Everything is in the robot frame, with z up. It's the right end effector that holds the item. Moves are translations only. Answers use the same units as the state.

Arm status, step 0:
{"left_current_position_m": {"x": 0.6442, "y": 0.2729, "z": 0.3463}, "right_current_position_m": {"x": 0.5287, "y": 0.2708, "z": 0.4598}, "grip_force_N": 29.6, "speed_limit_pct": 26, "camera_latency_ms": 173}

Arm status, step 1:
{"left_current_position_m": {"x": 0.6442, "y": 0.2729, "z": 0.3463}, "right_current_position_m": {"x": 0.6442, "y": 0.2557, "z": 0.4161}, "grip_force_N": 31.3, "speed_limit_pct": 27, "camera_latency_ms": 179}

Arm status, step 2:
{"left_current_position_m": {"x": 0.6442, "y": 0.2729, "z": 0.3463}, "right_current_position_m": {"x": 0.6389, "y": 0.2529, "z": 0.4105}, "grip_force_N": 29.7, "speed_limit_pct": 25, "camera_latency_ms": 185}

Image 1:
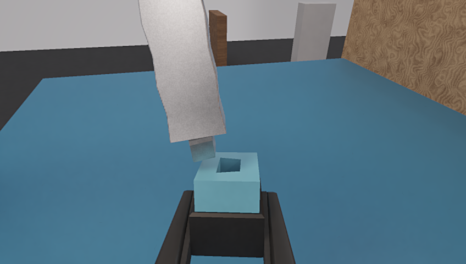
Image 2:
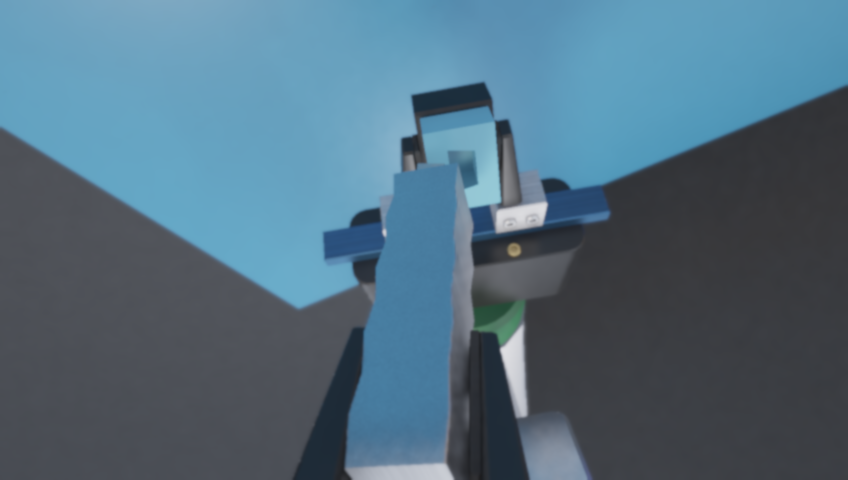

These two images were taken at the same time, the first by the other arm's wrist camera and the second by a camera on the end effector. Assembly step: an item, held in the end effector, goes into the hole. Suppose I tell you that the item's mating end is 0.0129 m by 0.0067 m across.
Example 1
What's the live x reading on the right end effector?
0.6389

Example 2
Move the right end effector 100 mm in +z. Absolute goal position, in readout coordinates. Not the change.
{"x": 0.6389, "y": 0.2529, "z": 0.5105}
